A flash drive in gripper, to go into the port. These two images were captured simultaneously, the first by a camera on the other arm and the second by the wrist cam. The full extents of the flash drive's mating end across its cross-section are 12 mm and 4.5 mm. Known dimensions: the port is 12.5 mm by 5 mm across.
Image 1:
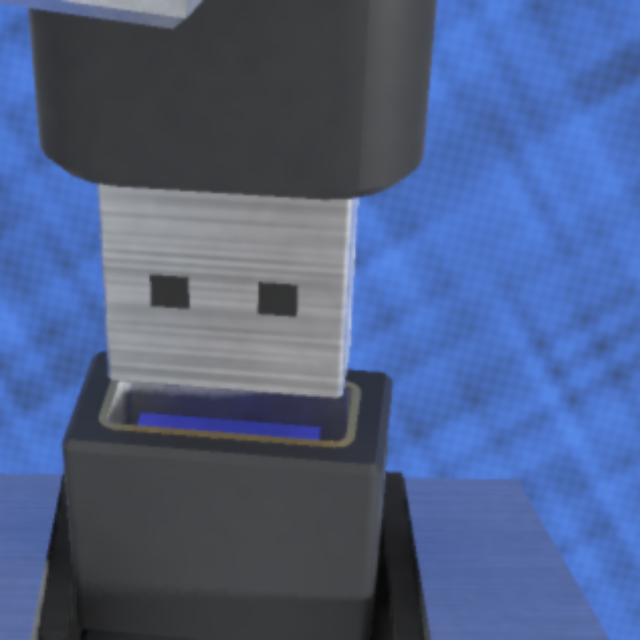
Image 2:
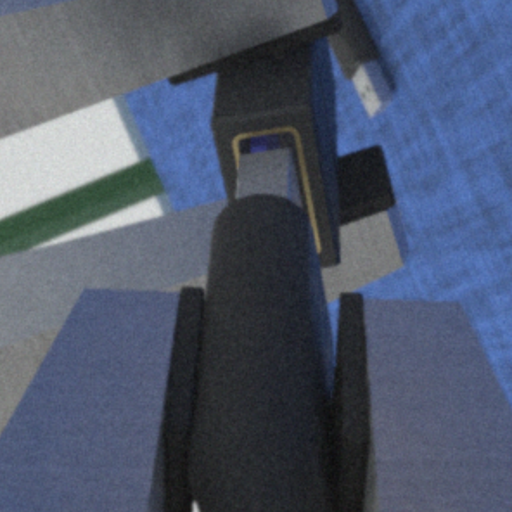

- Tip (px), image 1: (229, 367)
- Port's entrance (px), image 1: (230, 405)
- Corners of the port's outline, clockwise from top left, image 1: (123, 369), (353, 387), (345, 443), (105, 423)
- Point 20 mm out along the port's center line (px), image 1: (230, 39)
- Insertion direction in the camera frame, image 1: [0.01, 0.74, 0.67]
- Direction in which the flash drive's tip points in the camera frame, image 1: [0.01, 0.74, 0.67]
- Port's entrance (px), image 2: (277, 197)
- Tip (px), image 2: (276, 210)
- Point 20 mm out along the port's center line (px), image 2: (272, 327)
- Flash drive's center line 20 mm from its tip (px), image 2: (272, 345)
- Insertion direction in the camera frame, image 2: [0.04, -0.61, 0.79]
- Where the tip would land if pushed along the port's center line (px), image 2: (277, 197)
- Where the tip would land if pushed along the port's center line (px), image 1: (230, 405)
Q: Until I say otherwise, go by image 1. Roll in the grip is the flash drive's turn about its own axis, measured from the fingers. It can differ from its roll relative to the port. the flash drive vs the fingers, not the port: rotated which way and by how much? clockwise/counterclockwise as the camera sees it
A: counterclockwise, 12°
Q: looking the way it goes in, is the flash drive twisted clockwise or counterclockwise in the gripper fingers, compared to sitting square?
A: counterclockwise
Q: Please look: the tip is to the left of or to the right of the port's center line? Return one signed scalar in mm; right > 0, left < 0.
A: 0.0
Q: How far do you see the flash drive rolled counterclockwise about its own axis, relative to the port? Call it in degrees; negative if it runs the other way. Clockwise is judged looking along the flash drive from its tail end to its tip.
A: 0
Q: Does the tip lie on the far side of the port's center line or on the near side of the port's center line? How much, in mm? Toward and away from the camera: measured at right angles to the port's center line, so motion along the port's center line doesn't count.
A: 0.0 mm
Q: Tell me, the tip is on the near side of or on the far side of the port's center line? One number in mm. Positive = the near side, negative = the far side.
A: 0.0
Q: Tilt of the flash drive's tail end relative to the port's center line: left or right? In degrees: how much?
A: 0 deg
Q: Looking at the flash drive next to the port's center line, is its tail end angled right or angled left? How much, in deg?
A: 0 deg
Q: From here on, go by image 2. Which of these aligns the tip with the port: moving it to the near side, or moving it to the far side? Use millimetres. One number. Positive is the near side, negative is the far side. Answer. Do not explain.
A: 0.0
